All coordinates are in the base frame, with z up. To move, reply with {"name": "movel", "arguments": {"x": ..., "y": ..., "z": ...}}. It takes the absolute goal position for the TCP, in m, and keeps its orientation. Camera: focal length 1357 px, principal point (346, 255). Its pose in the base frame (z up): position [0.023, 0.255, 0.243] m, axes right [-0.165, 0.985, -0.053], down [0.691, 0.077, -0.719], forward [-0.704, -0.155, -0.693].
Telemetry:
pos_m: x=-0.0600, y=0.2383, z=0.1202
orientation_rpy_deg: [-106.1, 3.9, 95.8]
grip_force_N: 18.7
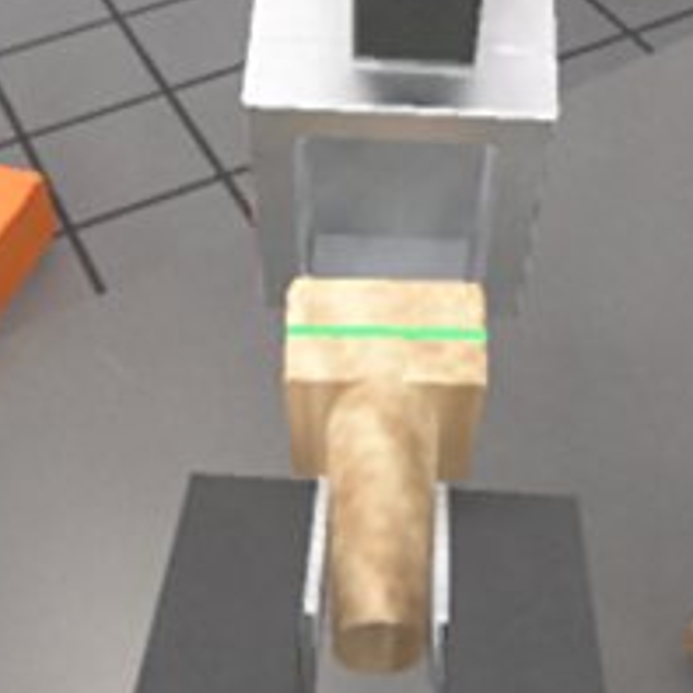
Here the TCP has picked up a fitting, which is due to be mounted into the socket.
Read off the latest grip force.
18.7 N
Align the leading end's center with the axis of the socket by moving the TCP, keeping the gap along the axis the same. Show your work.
Now at x=-0.0600, y=0.2383, z=0.1202
Move by x=-0.0014, y=0.0000, z=-0.0065
x: -0.0600 - 0.0014 = -0.0614
y: 0.2383 + 0.0000 = 0.2383
z: 0.1202 - 0.0065 = 0.1137
Final answer: {"name": "movel", "arguments": {"x": -0.0614, "y": 0.2383, "z": 0.1137}}
